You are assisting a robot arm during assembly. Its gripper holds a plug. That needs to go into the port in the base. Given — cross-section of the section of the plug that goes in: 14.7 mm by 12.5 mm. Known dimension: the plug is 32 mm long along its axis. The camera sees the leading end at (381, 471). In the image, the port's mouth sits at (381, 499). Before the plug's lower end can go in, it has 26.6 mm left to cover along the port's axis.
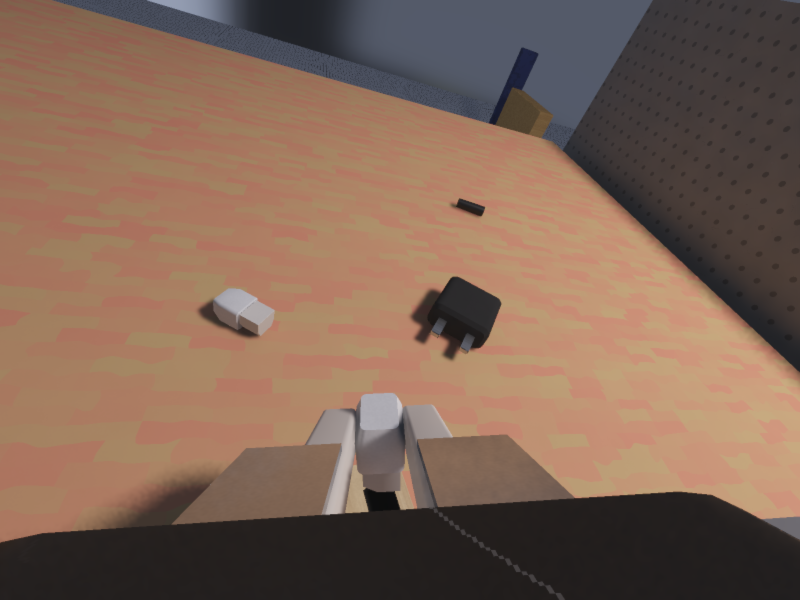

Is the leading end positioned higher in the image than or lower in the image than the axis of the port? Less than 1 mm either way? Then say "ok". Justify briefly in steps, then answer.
Leading end at (381, 471), port at (381, 499)
Gap along the axis ≈ 26.6 mm
Pushed straight in, it lands at (364, 496)
Its miss has a component of 1.4 px toward the top of the picture
Scale that way ≈ 2.72 px/mm
Offset = 1.4 / 2.72 = 0.5 mm
Answer: ok
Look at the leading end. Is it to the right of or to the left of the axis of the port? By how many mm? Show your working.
Leading end at (381, 471), port at (381, 499)
Gap along the axis ≈ 26.6 mm
Pushed straight in, it lands at (364, 496)
Its miss has a component of 16.8 px to the left
Scale that way ≈ 2.43 px/mm
Offset = 16.8 / 2.43 = 6.9 mm
Answer: Left, 6.9 mm
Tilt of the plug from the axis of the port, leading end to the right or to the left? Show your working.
Leading end at (381, 471)
30 mm back along its center line: (379, 414)
If it were straight, that would be at (406, 433)
The difference has a component of 25.8 px to the left
At about 3.23 px/mm, that's 25.8 / 3.23 = 8.0 mm
Its top leans asin(8.0 / 30) = 15° that way, so its leading end points to the right
Answer: Right
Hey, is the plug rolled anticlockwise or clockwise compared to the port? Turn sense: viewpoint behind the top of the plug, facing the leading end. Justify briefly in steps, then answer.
Across its leading end, its midline runs from (363, 472) to (398, 470)
Matched to the port, that would run from (364, 478) to (397, 465)
So it's rolled about 19° clockwise
Answer: Clockwise
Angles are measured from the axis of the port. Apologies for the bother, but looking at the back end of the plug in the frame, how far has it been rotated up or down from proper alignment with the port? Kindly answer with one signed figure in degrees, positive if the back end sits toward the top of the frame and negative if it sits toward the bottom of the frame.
+11°
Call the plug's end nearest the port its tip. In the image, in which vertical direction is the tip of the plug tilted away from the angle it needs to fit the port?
Down
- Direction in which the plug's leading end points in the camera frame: [-0.01, 0.85, 0.53]
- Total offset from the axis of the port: 7.0 mm
